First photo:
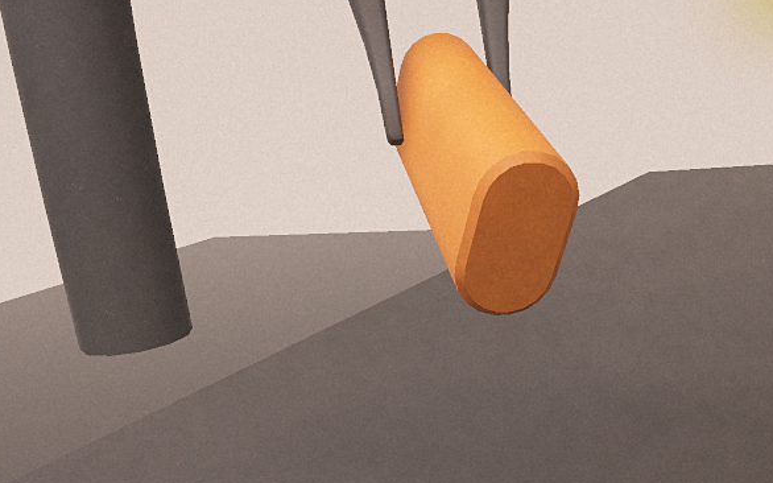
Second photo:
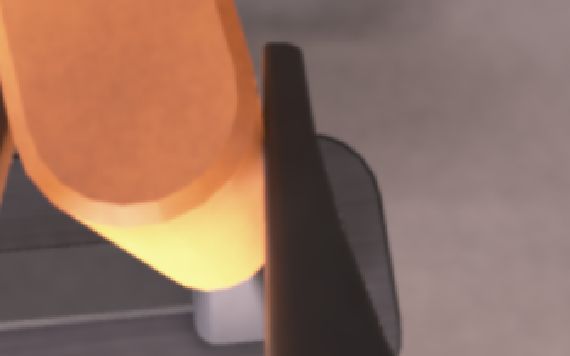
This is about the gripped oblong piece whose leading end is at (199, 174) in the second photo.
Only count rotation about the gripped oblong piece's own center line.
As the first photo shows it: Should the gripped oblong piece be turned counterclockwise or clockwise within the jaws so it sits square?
Counterclockwise

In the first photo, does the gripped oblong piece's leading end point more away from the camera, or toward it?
Toward

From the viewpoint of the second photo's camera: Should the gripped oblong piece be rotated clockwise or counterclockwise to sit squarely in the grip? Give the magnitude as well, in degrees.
Clockwise, 18°

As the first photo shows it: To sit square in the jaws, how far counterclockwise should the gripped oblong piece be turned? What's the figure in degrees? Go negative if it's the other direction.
18
